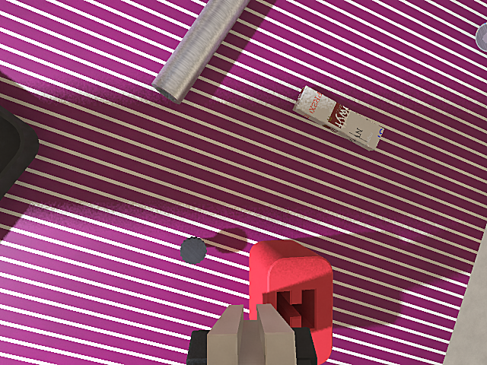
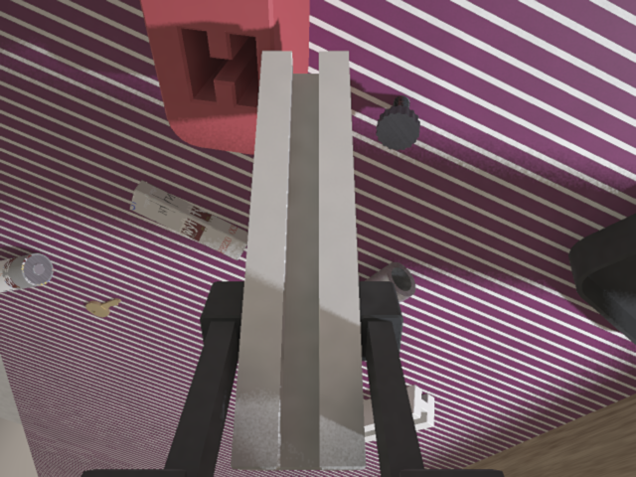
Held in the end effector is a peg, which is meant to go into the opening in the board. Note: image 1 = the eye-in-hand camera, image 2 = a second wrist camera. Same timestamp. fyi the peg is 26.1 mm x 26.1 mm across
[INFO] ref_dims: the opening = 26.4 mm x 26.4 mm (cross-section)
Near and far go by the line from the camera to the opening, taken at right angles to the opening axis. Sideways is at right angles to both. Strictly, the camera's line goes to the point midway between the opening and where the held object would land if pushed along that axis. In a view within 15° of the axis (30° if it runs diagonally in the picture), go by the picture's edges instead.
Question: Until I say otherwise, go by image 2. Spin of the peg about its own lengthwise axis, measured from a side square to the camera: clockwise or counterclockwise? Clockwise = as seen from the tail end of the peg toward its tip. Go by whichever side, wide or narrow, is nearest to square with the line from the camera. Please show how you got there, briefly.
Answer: Across its tip, its midline runs from [268, 82] to [344, 82]
Square to the camera, that would run from [268, 81] to [344, 83]
So it's rolled about 2° counterclockwise
=> counterclockwise
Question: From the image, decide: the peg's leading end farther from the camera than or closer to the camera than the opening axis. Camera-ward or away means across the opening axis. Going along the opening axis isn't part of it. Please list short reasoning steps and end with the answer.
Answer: Image 2: tip at [306, 82], opening at [221, 71]
Image 1: tip at [250, 326], opening at [296, 310]
Let g be the gap along the axis, d the offset away from image 2's camera, and s the offset to the right in image 2
s ≈ 25.6 mm
In image 2 it looks -15.0 mm out along the axis: 0.56 g + 0.82 d - 0.11 s = -15.0
In image 1 it looks -11.4 mm out along the axis: 0.49 g - 0.28 d - 0.82 s = -11.4
Solving: g = 8.0 mm, d = -20.3 mm
=> closer
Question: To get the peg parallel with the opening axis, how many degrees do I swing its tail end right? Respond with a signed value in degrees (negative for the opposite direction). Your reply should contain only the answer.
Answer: -19
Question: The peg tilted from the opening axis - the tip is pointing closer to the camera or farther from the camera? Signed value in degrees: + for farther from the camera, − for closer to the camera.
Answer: -9
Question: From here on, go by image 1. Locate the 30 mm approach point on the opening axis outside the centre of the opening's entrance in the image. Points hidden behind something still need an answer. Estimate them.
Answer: [314, 332]
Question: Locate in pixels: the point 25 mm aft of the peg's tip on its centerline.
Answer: [250, 333]
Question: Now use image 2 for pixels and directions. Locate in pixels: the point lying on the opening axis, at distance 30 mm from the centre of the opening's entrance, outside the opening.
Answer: [189, 114]
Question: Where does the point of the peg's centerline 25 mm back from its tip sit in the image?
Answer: [305, 142]
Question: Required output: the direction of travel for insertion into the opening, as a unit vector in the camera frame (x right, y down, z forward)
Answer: [0.19, -0.70, 0.69]
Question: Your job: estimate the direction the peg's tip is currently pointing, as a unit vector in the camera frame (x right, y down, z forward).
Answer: [0.00, -0.89, 0.45]
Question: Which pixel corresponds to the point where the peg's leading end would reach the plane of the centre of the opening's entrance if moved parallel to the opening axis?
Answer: [311, 71]
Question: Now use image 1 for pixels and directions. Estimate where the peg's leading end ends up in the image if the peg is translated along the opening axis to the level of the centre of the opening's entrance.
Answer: [247, 321]
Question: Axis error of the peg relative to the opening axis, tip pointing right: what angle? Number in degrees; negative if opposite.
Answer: 11
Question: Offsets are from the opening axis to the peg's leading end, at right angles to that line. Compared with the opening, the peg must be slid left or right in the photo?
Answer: Right
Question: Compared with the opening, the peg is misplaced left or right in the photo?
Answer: Left
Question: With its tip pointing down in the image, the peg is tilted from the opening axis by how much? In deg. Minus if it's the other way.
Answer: 17
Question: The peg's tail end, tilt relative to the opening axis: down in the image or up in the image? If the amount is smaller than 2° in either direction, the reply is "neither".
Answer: up
